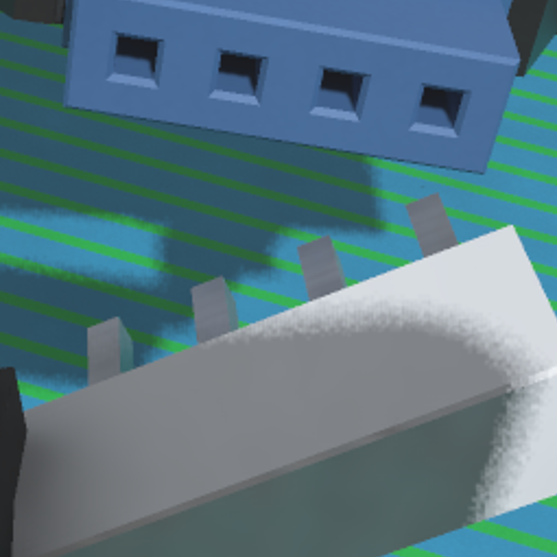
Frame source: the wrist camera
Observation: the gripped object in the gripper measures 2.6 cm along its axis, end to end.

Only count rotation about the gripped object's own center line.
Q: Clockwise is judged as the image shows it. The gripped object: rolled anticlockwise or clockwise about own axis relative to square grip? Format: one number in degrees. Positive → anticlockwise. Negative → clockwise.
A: +19
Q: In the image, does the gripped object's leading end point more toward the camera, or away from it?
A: Away
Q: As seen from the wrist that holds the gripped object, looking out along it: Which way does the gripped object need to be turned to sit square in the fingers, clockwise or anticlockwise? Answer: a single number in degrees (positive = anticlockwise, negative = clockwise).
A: -19
